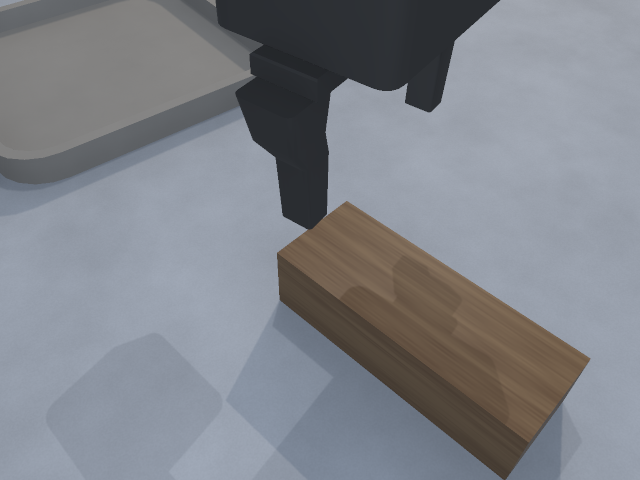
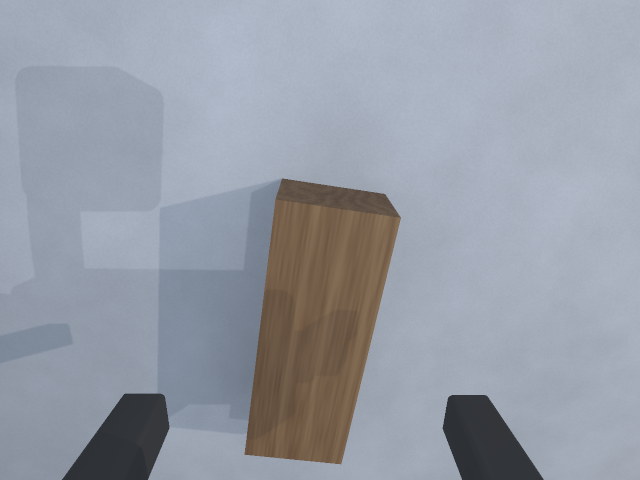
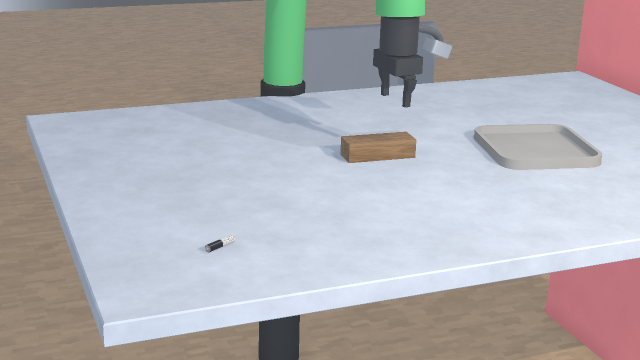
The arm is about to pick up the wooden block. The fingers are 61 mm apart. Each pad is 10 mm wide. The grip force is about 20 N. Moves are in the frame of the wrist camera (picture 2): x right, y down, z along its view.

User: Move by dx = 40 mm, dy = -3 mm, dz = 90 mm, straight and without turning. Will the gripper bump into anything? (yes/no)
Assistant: yes

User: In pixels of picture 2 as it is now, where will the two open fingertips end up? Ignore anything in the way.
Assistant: (334, 318) and (470, 319)

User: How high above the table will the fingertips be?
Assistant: 7 mm

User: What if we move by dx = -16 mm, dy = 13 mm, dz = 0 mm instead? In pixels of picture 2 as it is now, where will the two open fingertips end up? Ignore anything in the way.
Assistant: (92, 470) and (371, 470)

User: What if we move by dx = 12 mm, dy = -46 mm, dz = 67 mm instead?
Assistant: (264, 217) and (421, 220)
